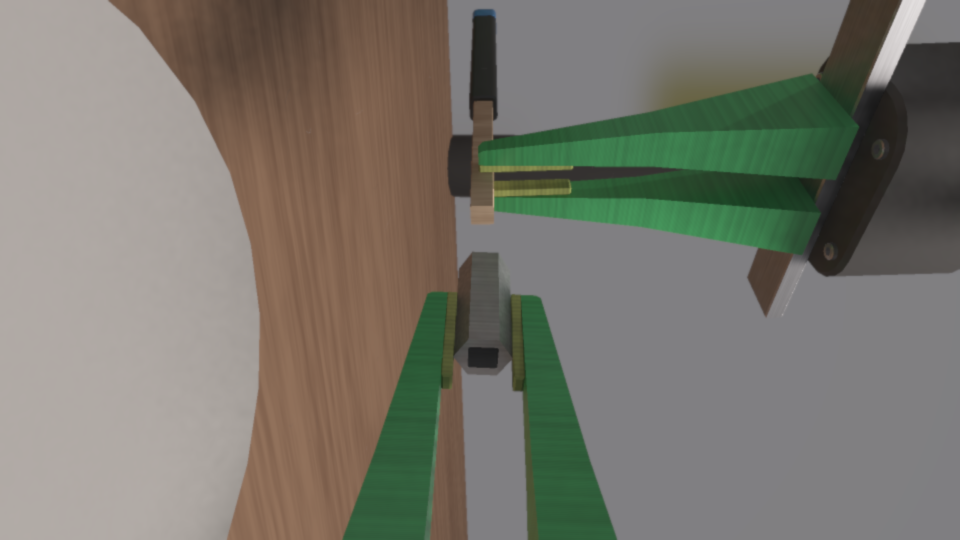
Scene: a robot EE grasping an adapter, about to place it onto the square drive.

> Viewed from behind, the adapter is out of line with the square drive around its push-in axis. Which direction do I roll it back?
Counterclockwise

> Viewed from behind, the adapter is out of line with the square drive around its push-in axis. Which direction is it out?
Clockwise

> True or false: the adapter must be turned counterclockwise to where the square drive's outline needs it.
True

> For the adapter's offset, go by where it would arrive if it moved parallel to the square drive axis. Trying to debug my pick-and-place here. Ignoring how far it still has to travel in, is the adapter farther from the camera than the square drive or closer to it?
Farther

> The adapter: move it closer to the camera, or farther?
Closer

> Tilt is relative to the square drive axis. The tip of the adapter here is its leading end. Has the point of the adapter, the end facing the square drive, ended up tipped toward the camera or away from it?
Away from it

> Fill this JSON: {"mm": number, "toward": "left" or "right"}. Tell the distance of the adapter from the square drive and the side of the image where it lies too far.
{"mm": 0.7, "toward": "right"}
